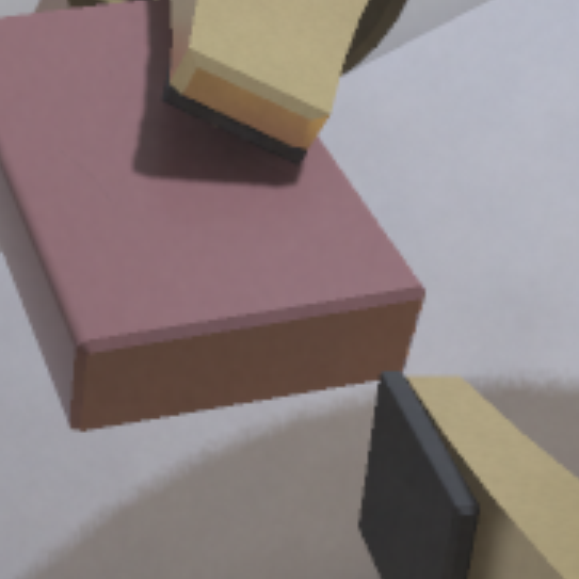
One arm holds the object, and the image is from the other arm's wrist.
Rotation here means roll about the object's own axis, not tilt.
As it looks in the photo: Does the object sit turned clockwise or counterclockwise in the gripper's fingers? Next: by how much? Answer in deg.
counterclockwise, 21.7°

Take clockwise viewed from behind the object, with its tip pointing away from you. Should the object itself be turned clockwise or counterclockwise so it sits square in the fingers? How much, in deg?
counterclockwise, 21.7°
